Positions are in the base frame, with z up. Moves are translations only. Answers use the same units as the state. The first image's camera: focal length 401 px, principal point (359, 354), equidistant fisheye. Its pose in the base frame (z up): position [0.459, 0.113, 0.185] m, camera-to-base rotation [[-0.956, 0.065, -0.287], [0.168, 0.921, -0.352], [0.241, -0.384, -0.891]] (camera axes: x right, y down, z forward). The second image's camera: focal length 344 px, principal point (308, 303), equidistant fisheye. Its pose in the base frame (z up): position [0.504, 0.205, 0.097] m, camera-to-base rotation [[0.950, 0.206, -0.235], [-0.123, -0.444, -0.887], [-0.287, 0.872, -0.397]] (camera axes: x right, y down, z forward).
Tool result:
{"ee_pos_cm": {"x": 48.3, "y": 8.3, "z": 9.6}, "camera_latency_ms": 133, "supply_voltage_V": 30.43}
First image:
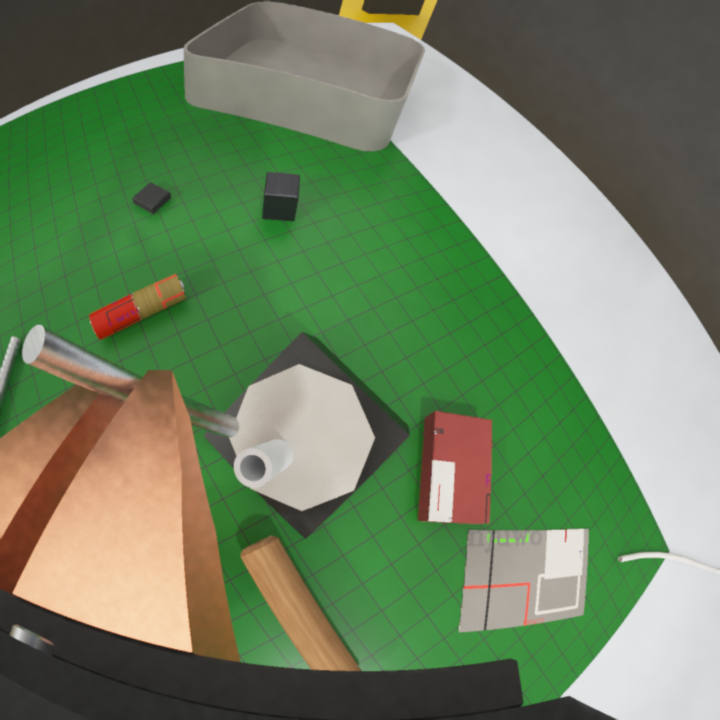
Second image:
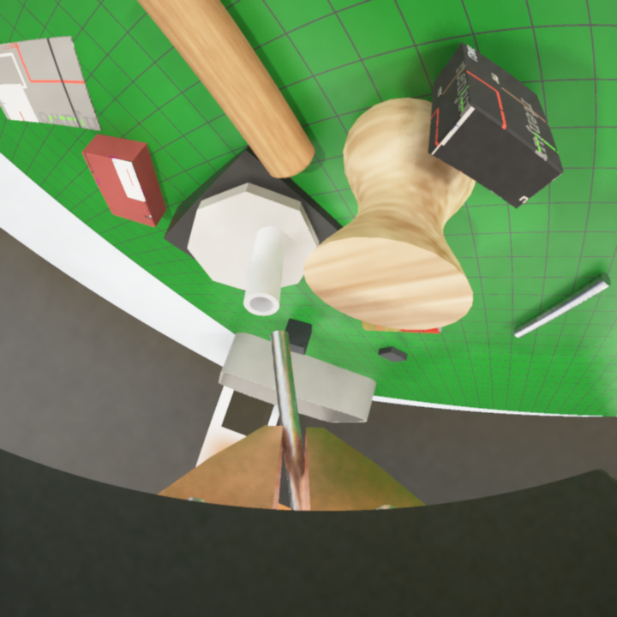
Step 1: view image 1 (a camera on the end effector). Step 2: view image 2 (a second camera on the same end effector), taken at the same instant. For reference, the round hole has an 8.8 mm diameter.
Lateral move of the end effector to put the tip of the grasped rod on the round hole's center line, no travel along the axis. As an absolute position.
{"x": 47.8, "y": 9.7, "z": 9.4}
